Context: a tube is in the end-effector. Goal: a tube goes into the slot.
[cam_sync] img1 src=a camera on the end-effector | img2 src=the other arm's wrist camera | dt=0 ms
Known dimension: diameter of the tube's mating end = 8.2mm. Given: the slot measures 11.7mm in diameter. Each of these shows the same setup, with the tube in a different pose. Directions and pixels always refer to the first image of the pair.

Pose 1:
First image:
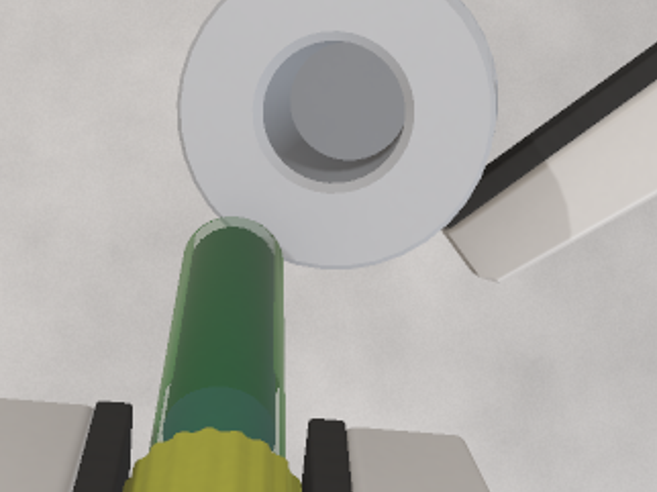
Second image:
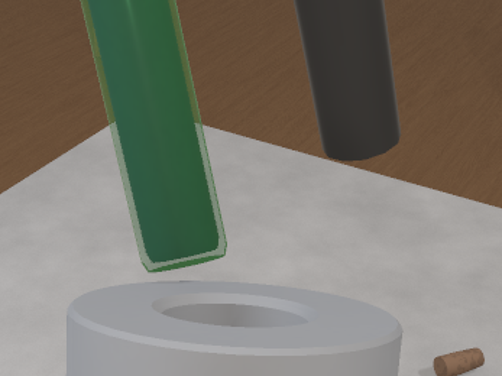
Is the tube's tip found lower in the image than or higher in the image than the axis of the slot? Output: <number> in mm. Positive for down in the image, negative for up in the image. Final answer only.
+11.9
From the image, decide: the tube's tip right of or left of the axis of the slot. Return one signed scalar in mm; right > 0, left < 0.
-7.9
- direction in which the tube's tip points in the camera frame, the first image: [0.03, -0.37, 0.93]
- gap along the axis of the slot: 1.3 mm

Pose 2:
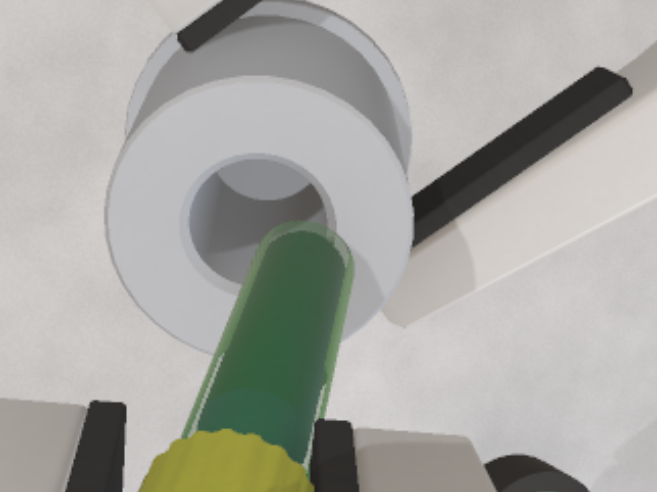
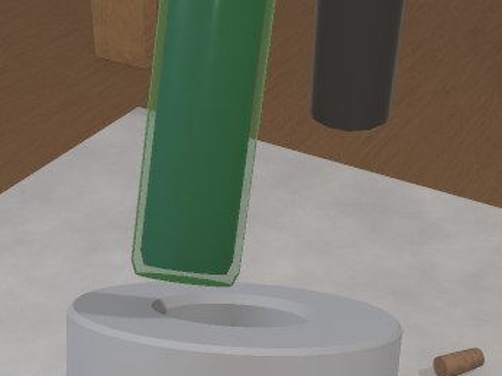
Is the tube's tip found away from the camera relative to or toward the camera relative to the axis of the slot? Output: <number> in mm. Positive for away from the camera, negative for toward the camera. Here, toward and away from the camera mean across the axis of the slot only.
+1.8
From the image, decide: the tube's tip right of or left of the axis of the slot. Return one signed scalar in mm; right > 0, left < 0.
+4.2
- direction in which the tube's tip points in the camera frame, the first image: [0.18, -0.36, 0.92]
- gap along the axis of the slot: 2.4 mm

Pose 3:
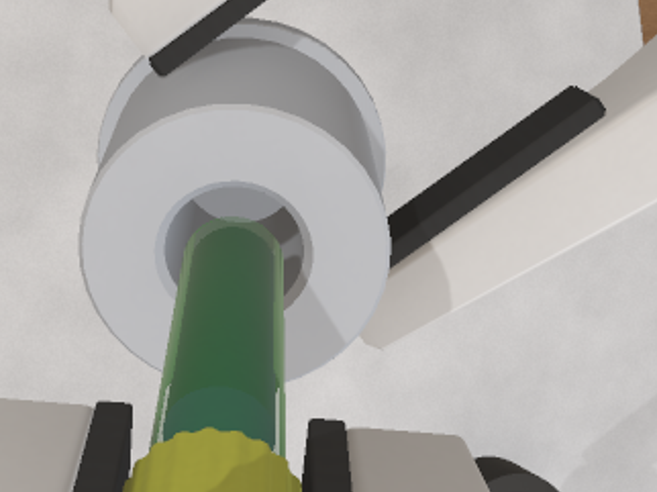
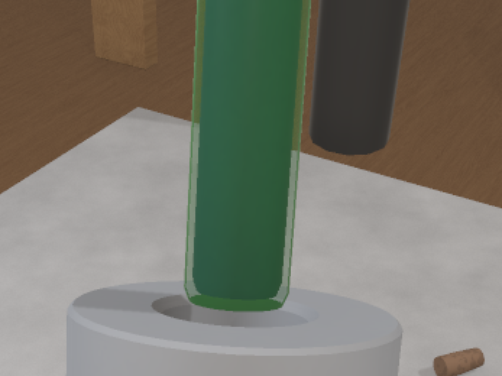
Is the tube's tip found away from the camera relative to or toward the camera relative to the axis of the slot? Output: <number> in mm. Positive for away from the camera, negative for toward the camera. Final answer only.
0.0
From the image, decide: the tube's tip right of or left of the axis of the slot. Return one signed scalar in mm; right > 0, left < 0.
0.0
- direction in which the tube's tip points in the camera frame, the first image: [0.03, -0.37, 0.93]
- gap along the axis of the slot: 0.5 mm
